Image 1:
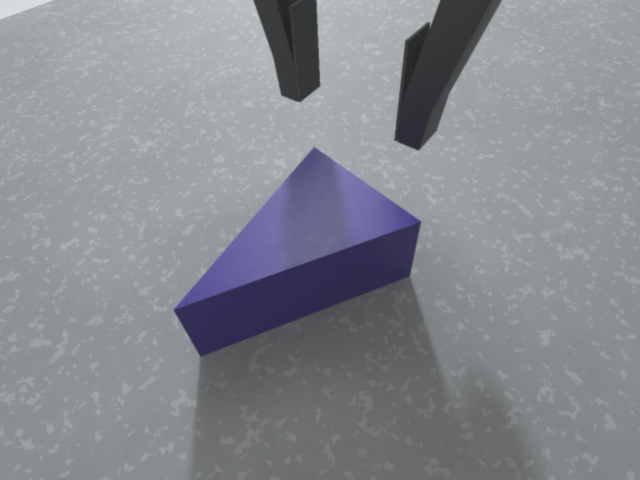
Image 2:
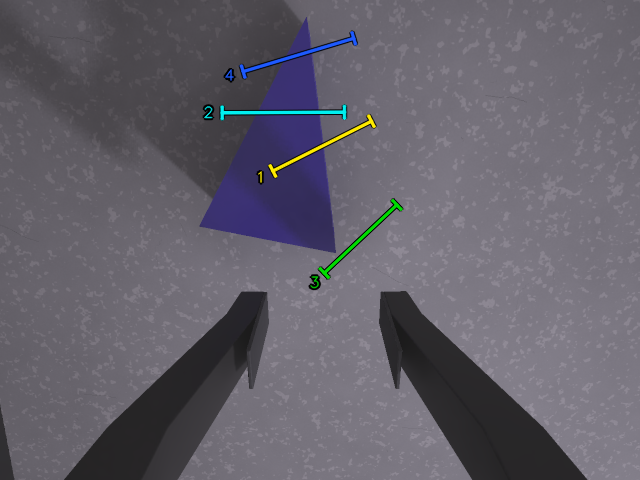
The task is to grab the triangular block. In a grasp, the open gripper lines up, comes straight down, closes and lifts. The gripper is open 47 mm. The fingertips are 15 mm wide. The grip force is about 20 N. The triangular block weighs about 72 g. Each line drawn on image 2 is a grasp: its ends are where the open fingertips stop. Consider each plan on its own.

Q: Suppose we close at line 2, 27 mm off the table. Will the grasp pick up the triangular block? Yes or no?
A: Yes

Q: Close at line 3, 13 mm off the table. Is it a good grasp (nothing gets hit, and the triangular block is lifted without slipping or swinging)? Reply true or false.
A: false

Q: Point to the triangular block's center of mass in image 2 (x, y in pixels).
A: [283, 167]

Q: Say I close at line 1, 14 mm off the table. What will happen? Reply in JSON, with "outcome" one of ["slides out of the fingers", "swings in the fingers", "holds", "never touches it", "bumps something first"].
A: {"outcome": "bumps something first"}
